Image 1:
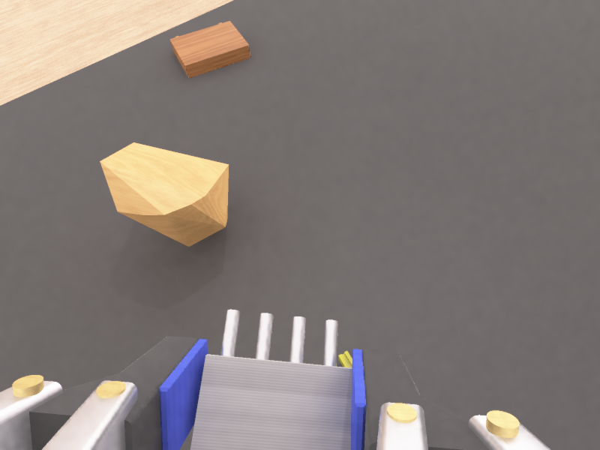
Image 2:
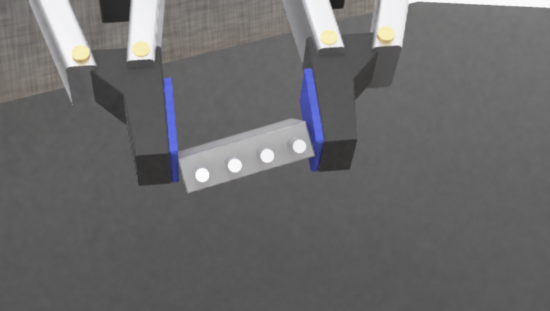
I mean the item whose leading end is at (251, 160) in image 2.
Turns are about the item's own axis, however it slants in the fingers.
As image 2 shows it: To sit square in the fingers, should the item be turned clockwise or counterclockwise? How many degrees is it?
12° clockwise

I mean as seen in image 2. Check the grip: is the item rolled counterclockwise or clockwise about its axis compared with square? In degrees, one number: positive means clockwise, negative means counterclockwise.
-12

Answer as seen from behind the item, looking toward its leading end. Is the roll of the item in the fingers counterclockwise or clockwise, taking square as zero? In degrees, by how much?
12° clockwise

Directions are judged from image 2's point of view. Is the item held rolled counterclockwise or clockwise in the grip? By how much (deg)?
12° counterclockwise
